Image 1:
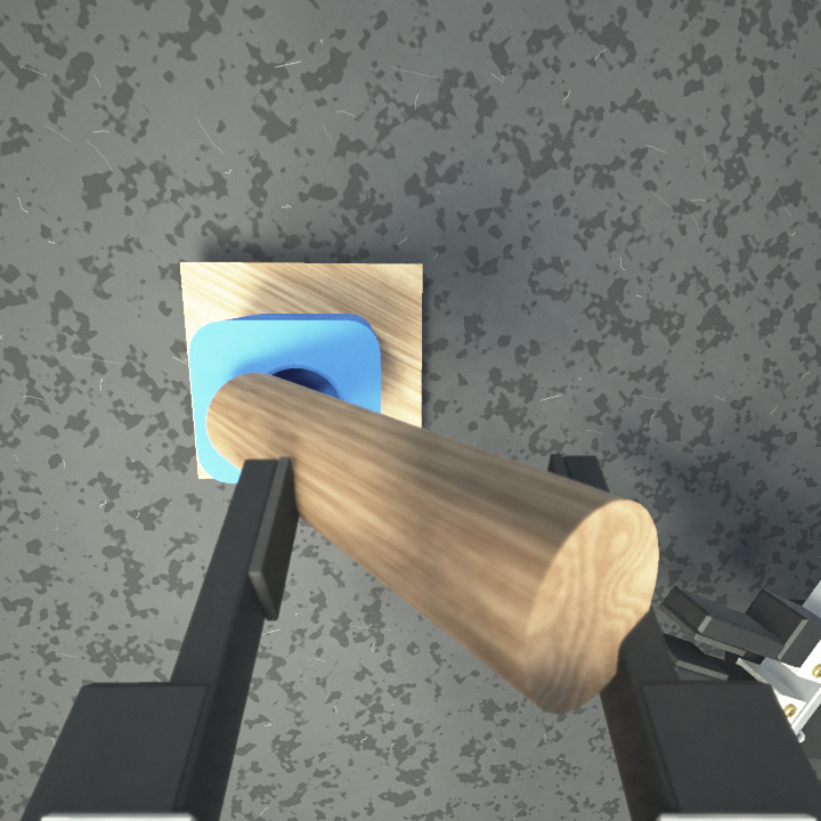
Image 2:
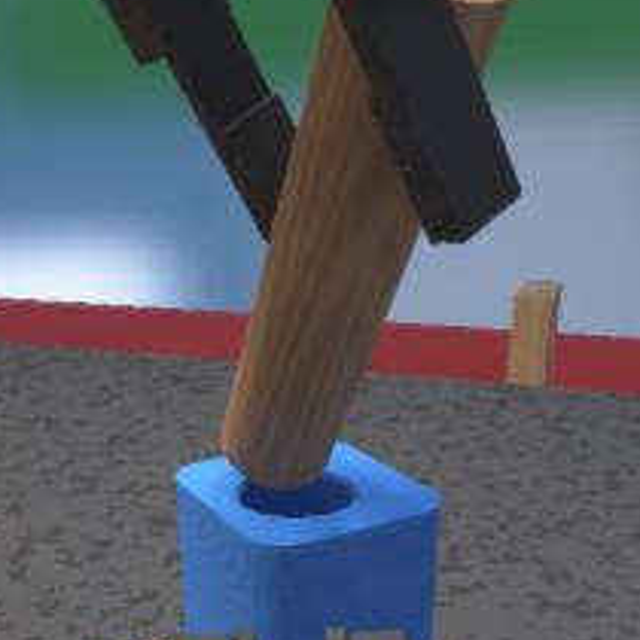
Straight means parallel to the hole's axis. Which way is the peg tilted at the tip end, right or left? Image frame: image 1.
Left
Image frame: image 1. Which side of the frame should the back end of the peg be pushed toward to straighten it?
Left
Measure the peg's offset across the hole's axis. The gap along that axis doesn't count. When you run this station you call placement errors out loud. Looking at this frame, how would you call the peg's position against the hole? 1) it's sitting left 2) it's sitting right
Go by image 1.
1
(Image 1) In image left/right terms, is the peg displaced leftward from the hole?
Yes
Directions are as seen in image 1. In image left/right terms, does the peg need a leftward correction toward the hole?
No
